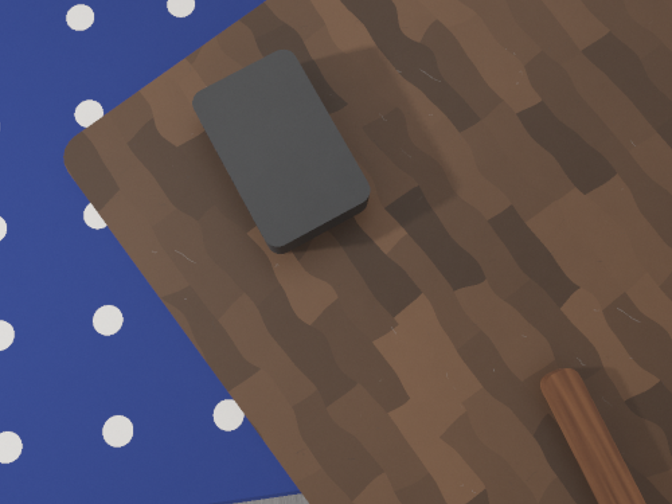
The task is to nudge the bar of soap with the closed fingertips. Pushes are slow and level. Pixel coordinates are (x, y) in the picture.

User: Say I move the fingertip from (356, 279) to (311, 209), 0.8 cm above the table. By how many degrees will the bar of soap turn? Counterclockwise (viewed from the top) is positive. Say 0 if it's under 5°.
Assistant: 0
